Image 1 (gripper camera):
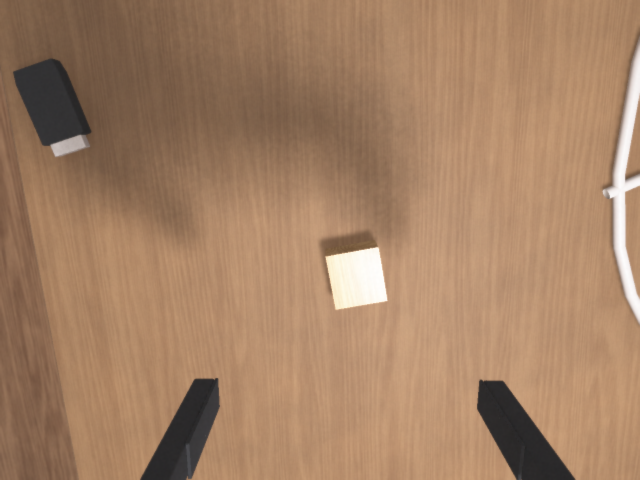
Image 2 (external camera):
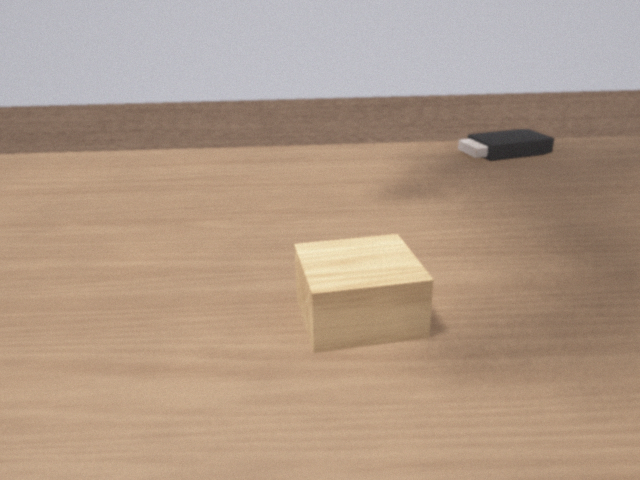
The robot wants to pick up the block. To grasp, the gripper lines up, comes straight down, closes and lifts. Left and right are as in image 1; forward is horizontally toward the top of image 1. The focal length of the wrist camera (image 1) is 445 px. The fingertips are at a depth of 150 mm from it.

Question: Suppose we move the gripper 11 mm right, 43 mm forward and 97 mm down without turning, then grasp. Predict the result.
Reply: The fingers miss it, and close on air.

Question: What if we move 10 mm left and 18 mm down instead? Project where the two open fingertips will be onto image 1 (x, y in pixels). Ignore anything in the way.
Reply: (203, 365) and (434, 366)

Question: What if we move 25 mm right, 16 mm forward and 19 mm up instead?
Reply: (288, 379) and (593, 381)
